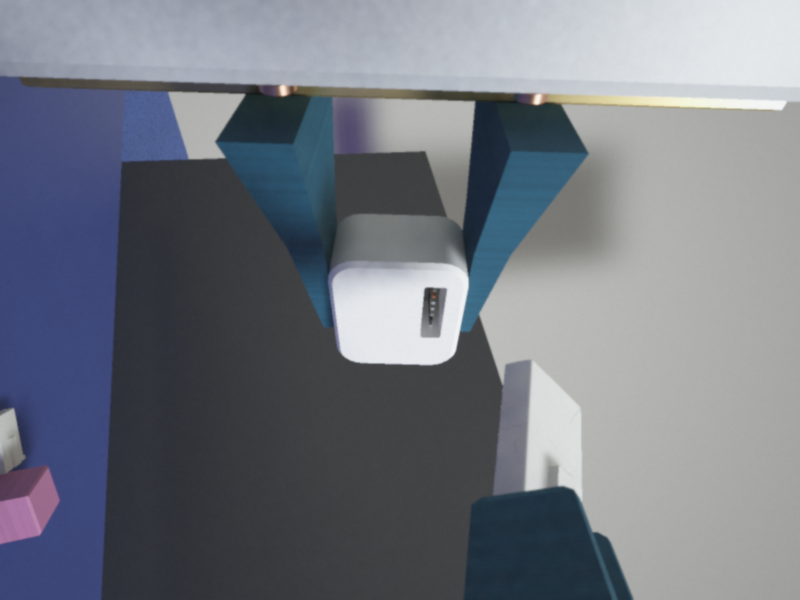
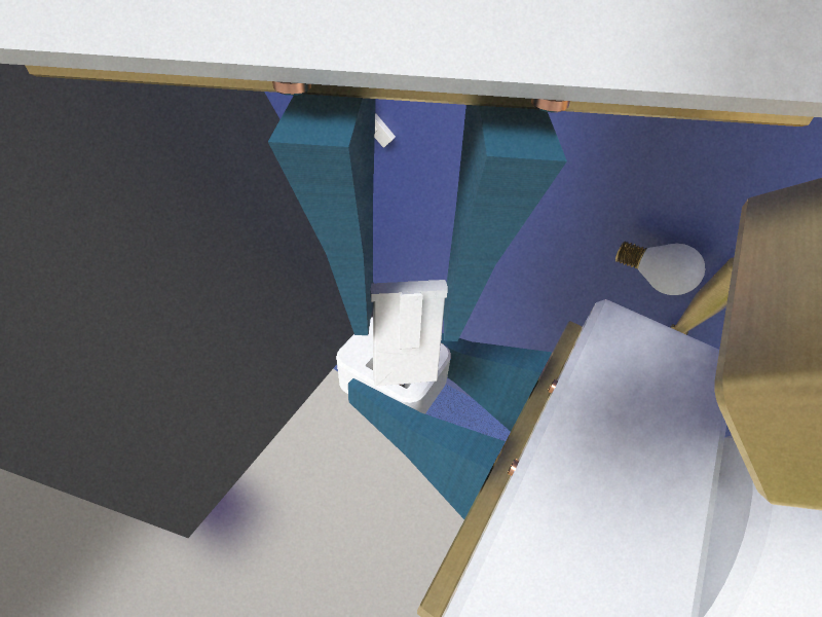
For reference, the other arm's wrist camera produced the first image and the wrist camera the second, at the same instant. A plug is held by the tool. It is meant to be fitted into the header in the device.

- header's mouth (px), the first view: (432, 314)
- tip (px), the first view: (544, 385)
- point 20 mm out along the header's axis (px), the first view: (435, 394)
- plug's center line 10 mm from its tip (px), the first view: (542, 448)
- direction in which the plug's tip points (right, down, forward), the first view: [0.21, -0.80, 0.56]
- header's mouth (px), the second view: (389, 372)
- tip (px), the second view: (404, 378)
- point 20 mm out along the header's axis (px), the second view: (390, 334)
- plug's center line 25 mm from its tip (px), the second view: (408, 300)
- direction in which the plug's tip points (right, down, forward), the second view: [-0.04, 0.84, 0.54]
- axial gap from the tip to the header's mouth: 26.4 mm
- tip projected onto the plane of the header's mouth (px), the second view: (401, 428)
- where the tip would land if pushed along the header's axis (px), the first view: (518, 267)
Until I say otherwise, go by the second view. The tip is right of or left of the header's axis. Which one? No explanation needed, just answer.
right
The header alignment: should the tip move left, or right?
left
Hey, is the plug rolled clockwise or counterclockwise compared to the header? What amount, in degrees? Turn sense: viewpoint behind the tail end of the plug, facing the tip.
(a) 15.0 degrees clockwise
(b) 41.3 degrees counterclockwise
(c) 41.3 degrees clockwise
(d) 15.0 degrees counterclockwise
b
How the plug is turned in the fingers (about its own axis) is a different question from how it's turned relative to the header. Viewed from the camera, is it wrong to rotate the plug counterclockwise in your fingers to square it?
Yes
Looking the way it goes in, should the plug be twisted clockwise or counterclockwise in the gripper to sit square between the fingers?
It should be twisted clockwise in the gripper.
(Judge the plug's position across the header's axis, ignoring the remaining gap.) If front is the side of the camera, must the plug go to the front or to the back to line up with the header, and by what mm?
To the back, 21.1 mm.
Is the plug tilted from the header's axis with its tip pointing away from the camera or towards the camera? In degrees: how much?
towards, 13.1 degrees
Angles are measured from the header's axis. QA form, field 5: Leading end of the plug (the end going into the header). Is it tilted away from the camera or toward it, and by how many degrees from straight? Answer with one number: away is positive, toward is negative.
-13.1°
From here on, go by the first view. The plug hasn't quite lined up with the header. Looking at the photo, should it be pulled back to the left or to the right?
It should be pulled back to the left.
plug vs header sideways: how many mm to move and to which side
18.5 mm, left
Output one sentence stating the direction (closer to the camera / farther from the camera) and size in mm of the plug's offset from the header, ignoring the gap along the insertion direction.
The plug is 11.2 mm closer to the camera.
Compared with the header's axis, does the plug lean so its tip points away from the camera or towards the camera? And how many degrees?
towards, 4.6 degrees
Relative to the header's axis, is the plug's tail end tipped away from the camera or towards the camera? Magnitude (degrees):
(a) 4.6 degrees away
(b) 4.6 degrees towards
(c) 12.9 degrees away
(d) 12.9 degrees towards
a
